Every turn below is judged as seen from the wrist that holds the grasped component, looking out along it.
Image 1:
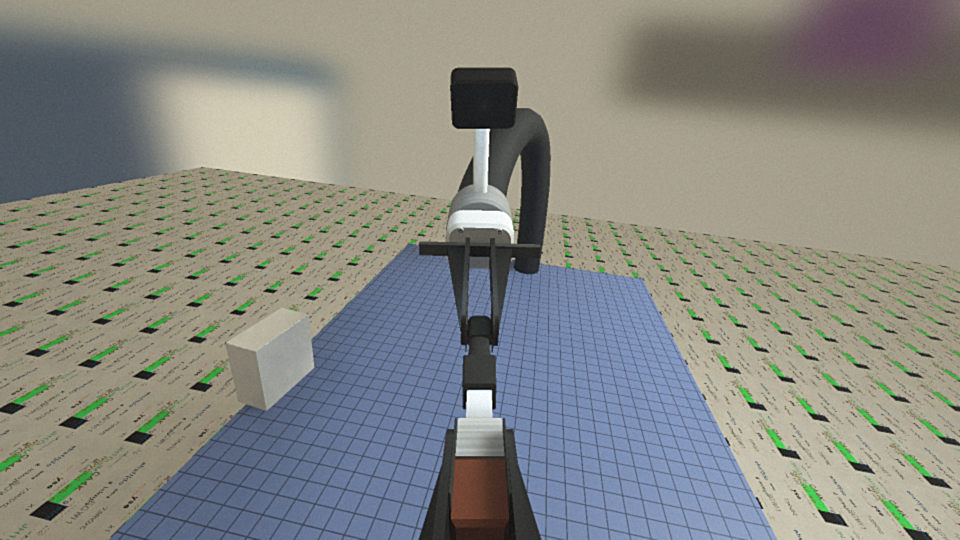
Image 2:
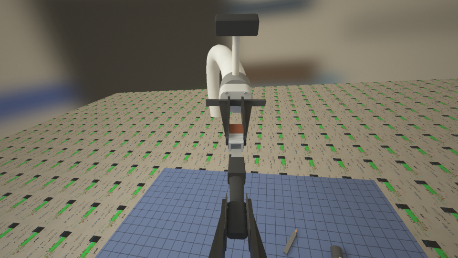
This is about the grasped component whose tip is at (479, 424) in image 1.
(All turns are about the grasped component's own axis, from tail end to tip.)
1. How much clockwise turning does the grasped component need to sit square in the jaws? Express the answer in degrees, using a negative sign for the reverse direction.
-2
